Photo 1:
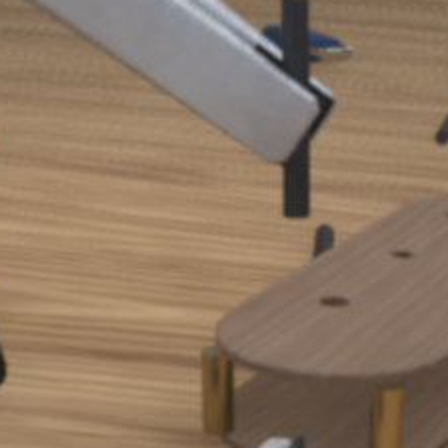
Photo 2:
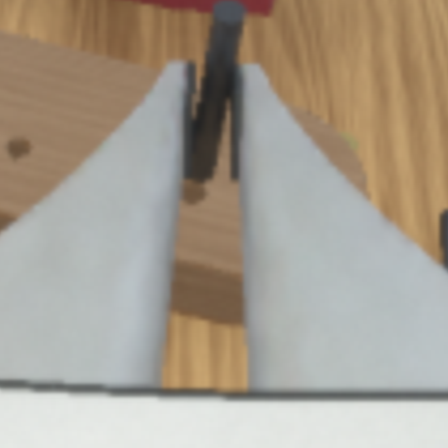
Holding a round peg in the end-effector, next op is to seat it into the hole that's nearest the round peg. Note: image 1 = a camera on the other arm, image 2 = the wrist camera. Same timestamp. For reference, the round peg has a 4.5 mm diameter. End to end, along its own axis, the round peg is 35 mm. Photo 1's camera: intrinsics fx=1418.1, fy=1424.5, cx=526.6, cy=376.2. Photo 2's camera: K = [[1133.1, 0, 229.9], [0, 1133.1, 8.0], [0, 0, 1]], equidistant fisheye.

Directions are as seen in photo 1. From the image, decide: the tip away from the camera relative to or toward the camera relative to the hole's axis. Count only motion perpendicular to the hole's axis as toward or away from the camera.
away
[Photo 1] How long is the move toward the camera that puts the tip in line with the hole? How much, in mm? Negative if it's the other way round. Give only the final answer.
2.0
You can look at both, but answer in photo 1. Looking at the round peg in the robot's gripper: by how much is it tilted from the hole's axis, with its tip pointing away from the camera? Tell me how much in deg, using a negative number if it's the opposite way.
-2.1
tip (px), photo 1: [296, 215]
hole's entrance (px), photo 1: [334, 301]
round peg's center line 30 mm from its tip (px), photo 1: [295, 31]
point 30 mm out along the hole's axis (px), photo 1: [338, 126]
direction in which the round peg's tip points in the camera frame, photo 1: [-0.05, 0.94, 0.35]
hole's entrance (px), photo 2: [190, 191]
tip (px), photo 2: [200, 171]
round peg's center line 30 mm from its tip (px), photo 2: [224, 38]
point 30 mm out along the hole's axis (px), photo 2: [217, 70]
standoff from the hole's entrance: 14.3 mm
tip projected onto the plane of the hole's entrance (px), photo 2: [188, 224]
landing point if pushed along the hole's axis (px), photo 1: [295, 297]
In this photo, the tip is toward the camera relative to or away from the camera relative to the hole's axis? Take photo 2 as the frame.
toward
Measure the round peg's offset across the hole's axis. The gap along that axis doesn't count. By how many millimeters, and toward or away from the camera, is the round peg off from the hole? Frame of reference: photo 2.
6.8 mm toward the camera.
